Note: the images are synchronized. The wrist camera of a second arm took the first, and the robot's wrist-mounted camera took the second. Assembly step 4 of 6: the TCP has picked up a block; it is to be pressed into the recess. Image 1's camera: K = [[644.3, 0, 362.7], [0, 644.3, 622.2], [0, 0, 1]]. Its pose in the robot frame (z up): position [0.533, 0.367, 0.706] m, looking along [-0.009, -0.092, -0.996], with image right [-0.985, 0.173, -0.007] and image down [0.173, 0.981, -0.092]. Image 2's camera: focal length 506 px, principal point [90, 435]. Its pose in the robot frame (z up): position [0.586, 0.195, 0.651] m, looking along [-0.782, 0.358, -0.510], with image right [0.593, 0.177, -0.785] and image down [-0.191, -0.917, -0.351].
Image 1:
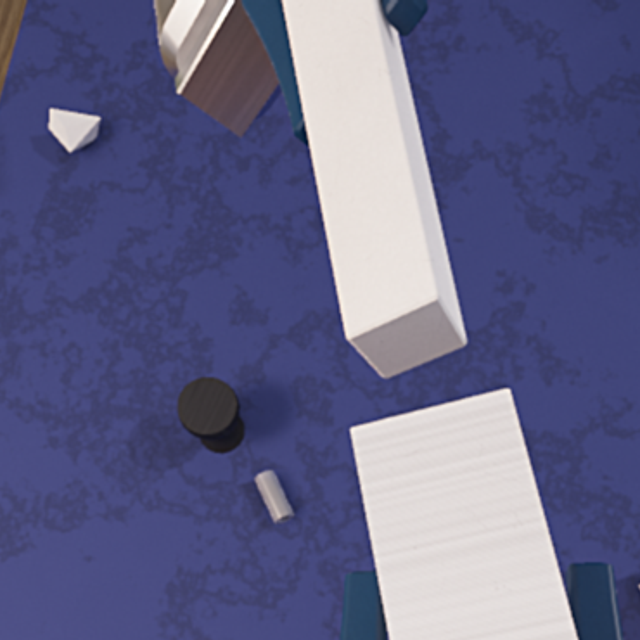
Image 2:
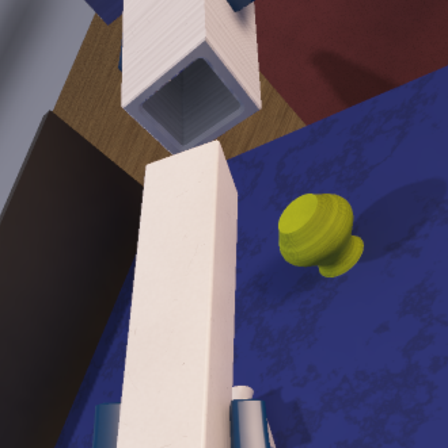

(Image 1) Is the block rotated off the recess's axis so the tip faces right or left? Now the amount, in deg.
left, 1°
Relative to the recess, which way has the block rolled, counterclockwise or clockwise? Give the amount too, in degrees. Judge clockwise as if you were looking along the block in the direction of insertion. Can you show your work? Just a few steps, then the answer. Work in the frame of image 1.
Across its tip, its midline runs from [368, 360] to [452, 323]
Matched to the recess, that would run from [365, 353] to [454, 331]
So it's rolled about 16° clockwise
So: clockwise, 16°
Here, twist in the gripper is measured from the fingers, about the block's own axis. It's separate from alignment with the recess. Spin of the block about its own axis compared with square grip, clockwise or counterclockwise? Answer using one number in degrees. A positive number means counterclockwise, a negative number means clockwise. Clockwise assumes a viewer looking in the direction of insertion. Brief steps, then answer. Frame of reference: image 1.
Across its tip, its midline runs from [368, 360] to [452, 323]
Square in the fingers, that would run from [376, 365] to [444, 317]
So it's rolled about 20° counterclockwise
So: 20
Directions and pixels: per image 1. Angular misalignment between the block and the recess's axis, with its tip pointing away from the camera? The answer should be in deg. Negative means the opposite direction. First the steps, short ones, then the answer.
Tip at [409, 342]
50 mm back along its center line: [363, 121]
If it were straight, that would be at [364, 146]
The difference has a component of 24.9 px towards the camera
At about 4.71 px/mm, that's 24.9 / 4.71 = 5.3 mm
Its back end leans asin(5.3 / 50) = 6° that way, so its tip points away from the camera
So: 6
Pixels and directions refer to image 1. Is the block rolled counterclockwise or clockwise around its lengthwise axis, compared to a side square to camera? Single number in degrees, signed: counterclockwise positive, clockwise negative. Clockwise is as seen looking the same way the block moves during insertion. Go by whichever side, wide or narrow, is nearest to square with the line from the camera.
-14
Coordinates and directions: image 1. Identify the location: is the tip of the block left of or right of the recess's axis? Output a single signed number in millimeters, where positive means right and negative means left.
-0.1
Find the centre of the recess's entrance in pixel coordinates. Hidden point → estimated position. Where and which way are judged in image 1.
[433, 447]
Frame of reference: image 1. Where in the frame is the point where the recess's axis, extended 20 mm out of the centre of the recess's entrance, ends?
[412, 355]
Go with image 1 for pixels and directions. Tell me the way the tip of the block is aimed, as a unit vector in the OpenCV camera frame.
[0.17, 0.97, -0.17]
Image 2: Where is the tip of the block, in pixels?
[192, 179]
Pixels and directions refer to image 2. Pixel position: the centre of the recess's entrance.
[191, 108]
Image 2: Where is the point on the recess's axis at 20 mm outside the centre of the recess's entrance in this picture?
[192, 171]
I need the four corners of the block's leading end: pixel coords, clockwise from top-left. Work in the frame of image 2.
[147, 164], [217, 140], [236, 194], [172, 213]
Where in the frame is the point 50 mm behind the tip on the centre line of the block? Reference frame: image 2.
[181, 356]
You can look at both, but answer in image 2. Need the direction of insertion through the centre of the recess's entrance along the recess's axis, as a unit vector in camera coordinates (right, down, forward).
[0.03, -0.97, 0.26]
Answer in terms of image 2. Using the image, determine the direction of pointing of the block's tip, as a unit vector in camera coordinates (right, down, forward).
[0.12, -0.94, 0.32]
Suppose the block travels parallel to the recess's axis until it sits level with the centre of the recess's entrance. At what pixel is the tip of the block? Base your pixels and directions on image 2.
[191, 107]
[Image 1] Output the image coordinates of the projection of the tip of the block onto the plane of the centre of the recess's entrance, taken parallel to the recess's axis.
[432, 447]
